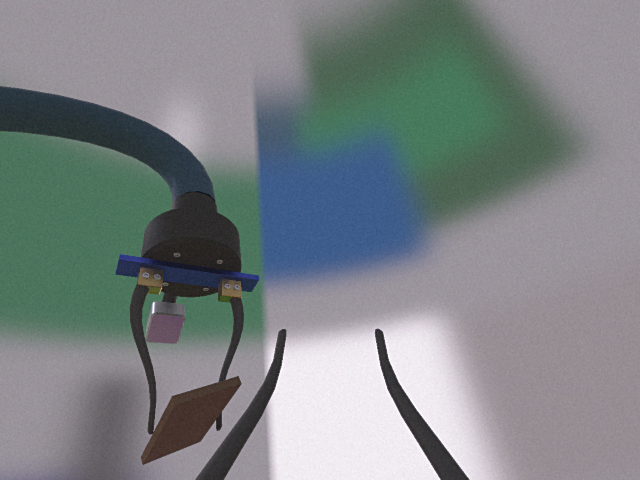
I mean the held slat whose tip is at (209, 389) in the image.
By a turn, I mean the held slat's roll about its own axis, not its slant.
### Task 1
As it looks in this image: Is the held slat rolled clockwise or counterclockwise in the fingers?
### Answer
Counterclockwise

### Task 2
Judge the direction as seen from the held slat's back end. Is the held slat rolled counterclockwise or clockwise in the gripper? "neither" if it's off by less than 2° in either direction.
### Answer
Clockwise
